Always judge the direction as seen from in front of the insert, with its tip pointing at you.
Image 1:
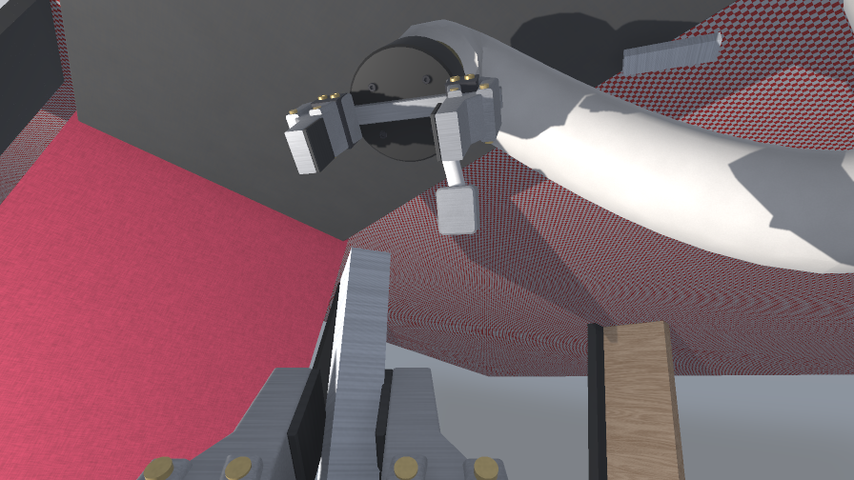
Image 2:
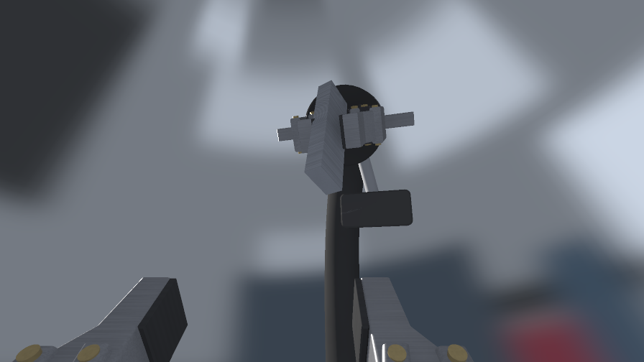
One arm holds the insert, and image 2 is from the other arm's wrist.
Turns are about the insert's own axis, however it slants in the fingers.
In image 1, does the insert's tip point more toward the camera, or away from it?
Away

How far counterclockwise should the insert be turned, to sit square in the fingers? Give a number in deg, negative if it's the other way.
-18
